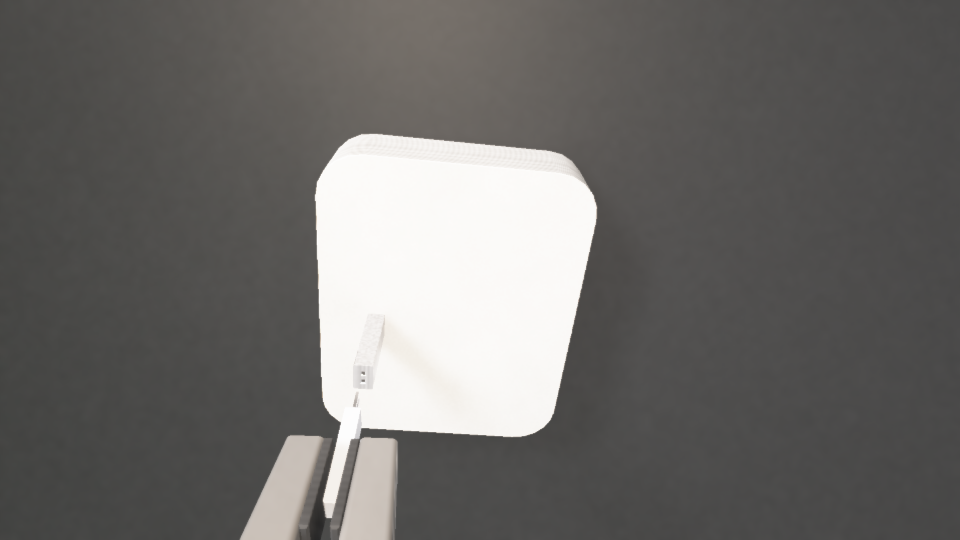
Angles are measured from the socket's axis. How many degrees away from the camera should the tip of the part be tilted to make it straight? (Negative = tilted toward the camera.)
8°
